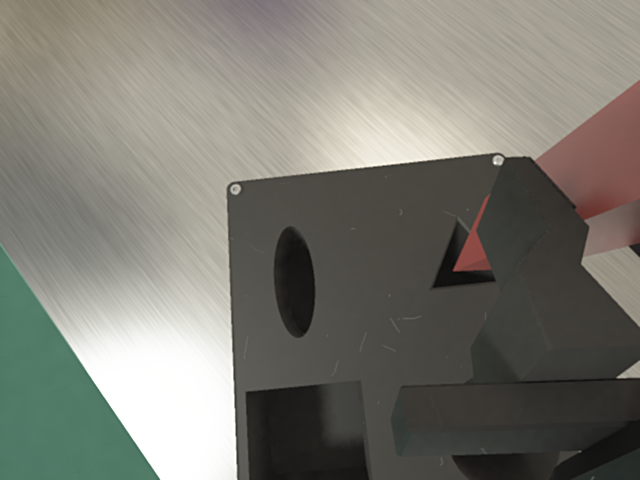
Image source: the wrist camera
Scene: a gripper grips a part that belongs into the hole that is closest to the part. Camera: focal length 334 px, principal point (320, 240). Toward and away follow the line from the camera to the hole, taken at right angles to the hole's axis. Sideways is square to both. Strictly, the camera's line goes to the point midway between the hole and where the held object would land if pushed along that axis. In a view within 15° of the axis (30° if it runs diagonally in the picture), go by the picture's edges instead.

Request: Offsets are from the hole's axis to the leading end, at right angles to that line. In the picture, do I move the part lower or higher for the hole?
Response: Move it lower in the picture.
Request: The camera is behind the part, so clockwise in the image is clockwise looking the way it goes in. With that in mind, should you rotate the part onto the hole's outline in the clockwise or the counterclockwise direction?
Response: Rotate it in the counterclockwise direction.
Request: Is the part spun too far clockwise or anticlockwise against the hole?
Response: clockwise
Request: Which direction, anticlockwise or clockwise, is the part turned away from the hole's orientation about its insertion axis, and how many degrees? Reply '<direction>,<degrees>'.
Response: clockwise,4
